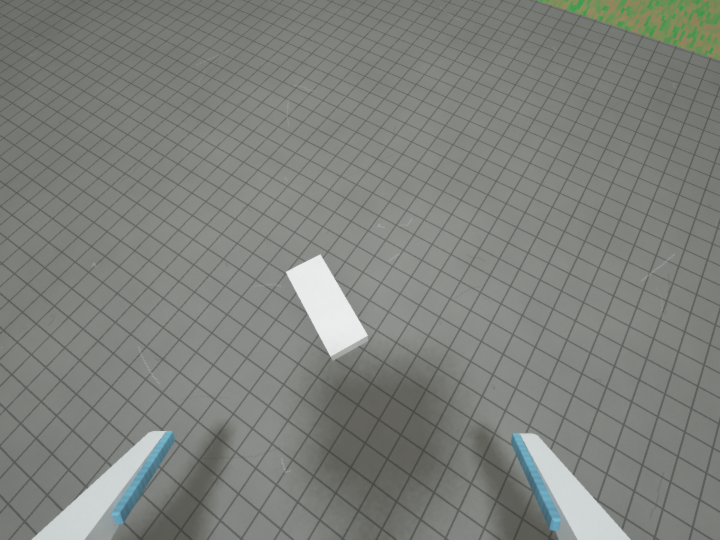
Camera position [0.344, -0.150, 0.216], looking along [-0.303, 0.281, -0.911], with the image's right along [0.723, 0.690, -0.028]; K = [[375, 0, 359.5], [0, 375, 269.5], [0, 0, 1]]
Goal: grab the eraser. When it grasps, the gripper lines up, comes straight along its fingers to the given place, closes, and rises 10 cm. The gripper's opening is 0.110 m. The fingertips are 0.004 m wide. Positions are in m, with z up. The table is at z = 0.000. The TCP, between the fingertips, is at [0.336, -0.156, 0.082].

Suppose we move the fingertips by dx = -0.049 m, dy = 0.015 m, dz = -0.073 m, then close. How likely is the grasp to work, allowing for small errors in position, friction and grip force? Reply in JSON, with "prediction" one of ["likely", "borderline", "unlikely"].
{"prediction": "unlikely"}

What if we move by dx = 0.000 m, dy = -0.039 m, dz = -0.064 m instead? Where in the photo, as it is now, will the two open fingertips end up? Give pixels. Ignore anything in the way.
[170, 504] and [412, 507]

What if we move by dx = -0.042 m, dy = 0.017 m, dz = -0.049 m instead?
[201, 344] and [424, 344]

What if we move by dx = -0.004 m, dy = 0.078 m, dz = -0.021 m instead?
[338, 290] and [590, 290]
